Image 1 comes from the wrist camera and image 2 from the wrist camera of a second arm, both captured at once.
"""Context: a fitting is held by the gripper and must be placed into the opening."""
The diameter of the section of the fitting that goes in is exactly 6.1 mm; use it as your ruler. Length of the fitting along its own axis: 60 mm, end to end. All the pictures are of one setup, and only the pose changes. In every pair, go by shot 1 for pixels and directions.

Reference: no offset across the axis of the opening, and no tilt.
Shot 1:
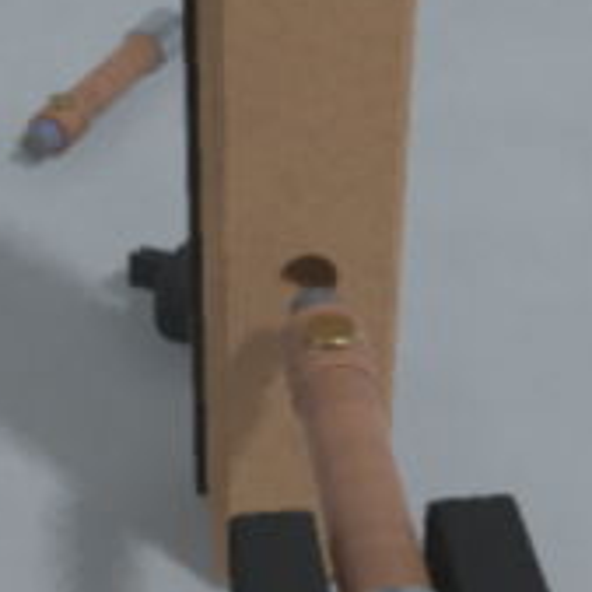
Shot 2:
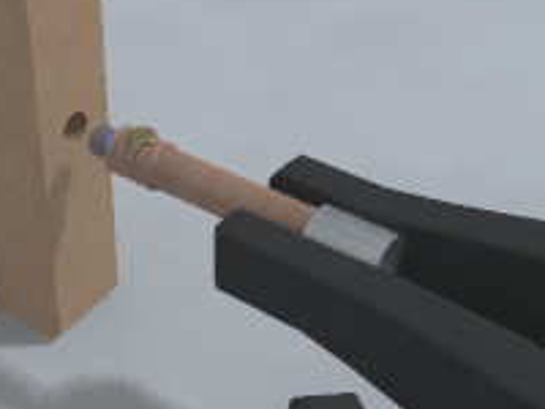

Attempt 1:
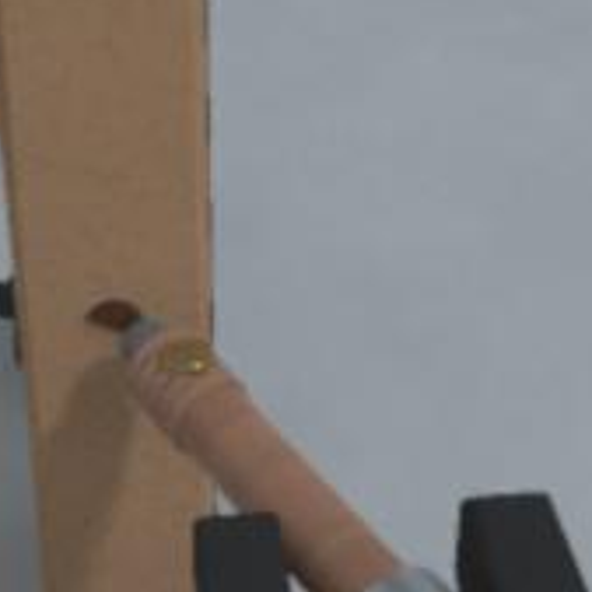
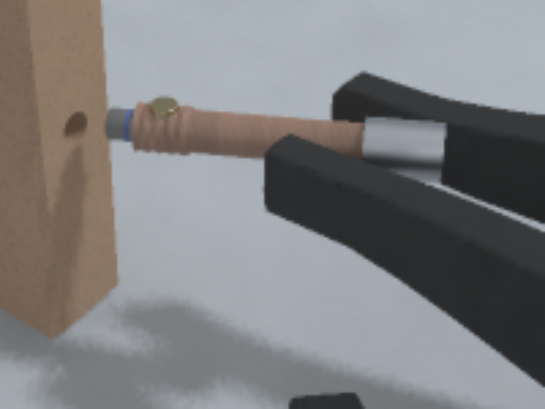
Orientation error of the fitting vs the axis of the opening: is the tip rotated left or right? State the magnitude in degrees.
25° left
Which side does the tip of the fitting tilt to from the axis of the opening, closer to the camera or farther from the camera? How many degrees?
1° farther
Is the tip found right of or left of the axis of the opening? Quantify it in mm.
3.2 mm right
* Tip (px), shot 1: (143, 342)
